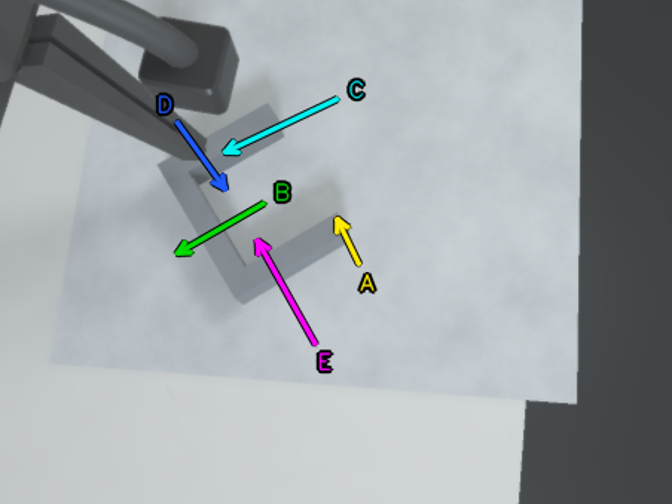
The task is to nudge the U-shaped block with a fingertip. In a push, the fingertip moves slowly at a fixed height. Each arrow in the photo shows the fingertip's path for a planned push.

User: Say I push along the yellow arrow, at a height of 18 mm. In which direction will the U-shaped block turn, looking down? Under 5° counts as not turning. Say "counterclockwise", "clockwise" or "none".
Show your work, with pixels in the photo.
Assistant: The push goes from (358, 263) to (337, 219).
In the photo, it goes mostly up.
The center of mass is at (242, 211).
The push's line passes right of the center of mass.
Pushing up, right of the center of mass, turns it counterclockwise.
Answer: counterclockwise
